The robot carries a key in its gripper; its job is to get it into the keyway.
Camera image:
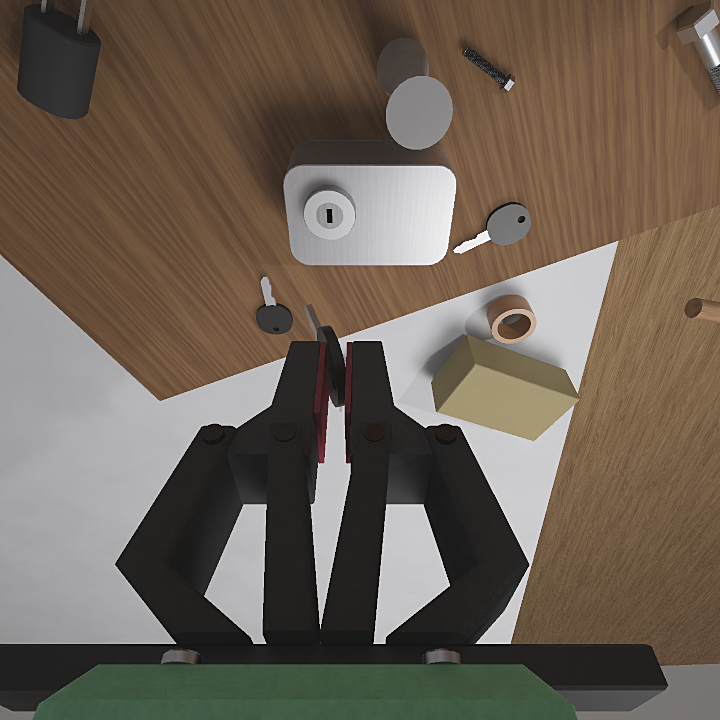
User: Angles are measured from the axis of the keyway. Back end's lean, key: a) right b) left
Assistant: a

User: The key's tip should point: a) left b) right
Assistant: b

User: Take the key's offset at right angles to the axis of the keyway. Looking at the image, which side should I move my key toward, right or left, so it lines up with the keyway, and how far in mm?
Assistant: Right, 3.9 mm

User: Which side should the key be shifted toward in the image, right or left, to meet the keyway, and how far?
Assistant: Right, 3.9 mm

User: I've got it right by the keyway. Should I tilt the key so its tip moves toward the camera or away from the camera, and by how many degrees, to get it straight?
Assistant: Tip toward the camera, 4°

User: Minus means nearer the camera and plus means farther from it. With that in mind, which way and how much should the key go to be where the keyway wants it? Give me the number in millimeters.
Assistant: -2.5 mm

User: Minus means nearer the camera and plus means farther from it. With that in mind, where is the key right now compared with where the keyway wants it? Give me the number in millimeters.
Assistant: +2.5 mm
